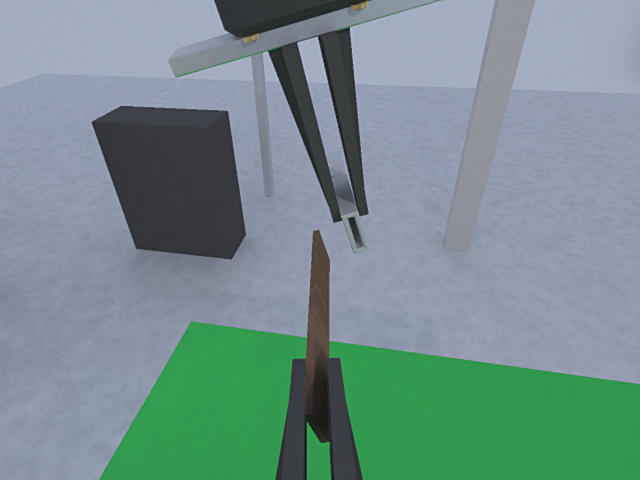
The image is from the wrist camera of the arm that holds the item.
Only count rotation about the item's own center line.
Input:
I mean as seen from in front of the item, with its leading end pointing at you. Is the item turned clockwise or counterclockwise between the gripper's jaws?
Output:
Clockwise

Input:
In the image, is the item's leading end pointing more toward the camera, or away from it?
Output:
Away

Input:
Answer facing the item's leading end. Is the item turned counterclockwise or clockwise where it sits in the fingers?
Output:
Clockwise
